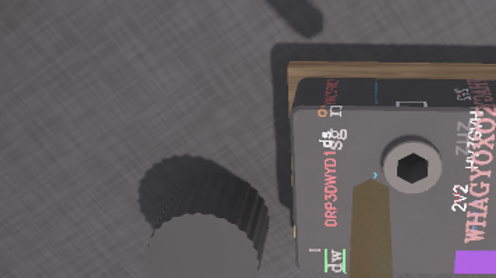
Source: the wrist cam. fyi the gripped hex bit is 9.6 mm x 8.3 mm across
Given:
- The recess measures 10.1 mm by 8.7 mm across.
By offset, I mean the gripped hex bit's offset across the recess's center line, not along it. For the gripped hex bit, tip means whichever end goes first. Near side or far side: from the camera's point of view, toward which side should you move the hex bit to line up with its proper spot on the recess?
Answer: Far side
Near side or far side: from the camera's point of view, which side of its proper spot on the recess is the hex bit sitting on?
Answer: Near side
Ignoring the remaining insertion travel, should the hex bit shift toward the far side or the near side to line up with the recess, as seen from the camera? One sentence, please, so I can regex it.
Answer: It should shift toward the far side.
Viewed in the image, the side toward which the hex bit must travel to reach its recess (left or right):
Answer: Right
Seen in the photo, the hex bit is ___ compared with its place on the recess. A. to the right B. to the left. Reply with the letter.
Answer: B
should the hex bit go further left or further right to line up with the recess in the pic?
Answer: further right
